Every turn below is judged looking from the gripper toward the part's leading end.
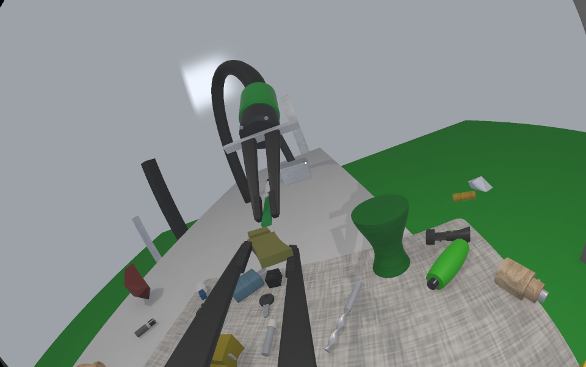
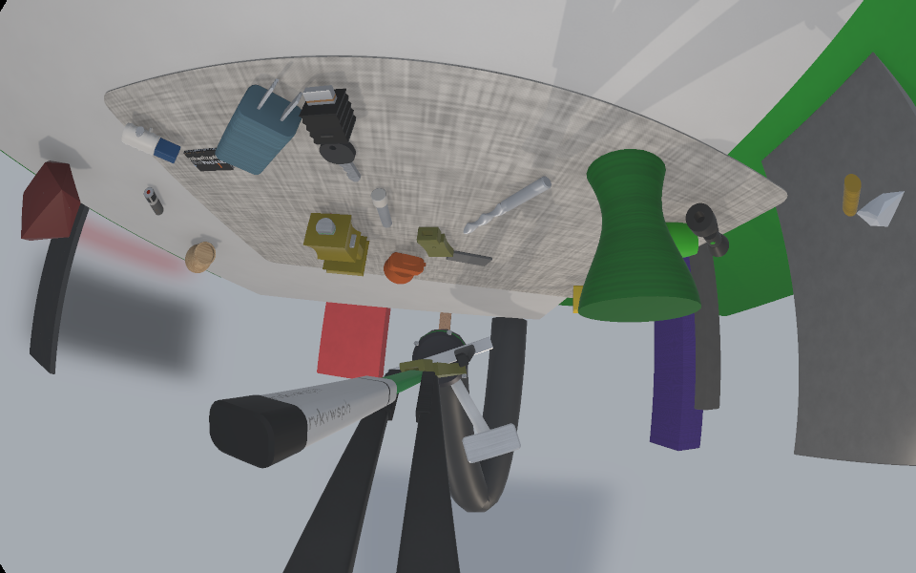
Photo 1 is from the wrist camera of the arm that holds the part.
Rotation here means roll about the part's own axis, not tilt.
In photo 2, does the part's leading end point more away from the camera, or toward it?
toward
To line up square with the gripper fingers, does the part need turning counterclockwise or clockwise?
clockwise
